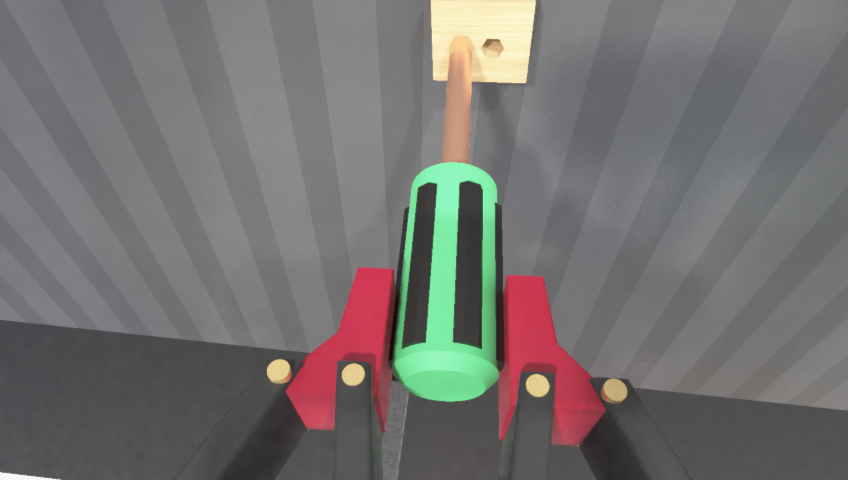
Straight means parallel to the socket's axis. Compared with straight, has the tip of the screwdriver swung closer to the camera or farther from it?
closer

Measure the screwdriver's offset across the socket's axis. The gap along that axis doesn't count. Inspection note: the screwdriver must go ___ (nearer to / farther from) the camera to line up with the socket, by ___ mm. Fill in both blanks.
Farther from, 2.1 mm

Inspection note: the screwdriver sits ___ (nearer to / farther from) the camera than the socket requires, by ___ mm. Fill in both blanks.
Nearer to, 2.1 mm

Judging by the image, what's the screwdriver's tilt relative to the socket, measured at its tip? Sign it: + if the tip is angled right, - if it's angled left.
-2°

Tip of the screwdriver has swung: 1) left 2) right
1

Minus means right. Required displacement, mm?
-11.4 mm
